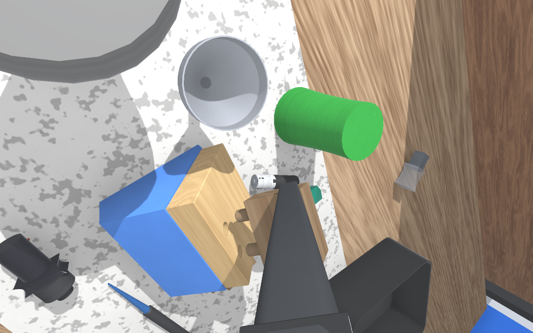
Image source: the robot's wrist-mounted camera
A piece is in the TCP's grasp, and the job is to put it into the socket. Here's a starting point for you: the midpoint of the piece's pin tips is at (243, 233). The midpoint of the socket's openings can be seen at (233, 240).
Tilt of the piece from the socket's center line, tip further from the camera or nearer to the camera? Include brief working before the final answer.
If it were straight, the piece would be seen about 66° from end-on
It's seen about 58° from end-on
Its tail end leans 66 - 58 = 8° nearer to the camera, so its tip points further from the camera
Answer: Further
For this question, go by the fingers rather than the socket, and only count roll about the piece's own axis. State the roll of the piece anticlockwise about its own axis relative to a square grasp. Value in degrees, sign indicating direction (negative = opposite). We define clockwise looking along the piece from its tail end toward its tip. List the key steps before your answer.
Across its tip, its midline runs from (236, 210) to (250, 255)
Square in the fingers, that would run from (231, 216) to (254, 248)
So it's rolled about 26° clockwise
Answer: -26
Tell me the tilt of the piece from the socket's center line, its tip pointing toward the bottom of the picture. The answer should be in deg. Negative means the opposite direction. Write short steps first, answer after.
Tip at (243, 233)
50 mm back along its center line: (314, 221)
If it were straight, that would be at (317, 219)
The difference has a component of 1.1 px toward the bottom of the picture
At about 1.71 px/mm, that's 1.1 / 1.71 = 0.6 mm
Its tail end leans asin(0.6 / 50) = 1° that way, so its tip points toward the top of the picture
Answer: -1
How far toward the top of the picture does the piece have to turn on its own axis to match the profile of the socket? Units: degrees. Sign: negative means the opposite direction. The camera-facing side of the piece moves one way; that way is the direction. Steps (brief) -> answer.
Across its tip, its midline runs from (236, 210) to (250, 255)
Matched to the socket, that would run from (231, 216) to (254, 248)
So it's rolled about 27° toward the top of the picture
Answer: -27
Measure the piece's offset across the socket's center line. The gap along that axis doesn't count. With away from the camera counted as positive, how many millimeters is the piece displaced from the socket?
-9.1 mm
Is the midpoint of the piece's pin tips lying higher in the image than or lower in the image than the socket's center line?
Higher
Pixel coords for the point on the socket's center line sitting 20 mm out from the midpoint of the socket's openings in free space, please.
(260, 235)
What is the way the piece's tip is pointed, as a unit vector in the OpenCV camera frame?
[-0.88, 0.24, 0.40]
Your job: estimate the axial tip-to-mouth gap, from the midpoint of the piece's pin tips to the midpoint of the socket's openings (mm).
11.9 mm
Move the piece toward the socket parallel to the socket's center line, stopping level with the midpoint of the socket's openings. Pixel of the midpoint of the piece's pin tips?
(227, 236)
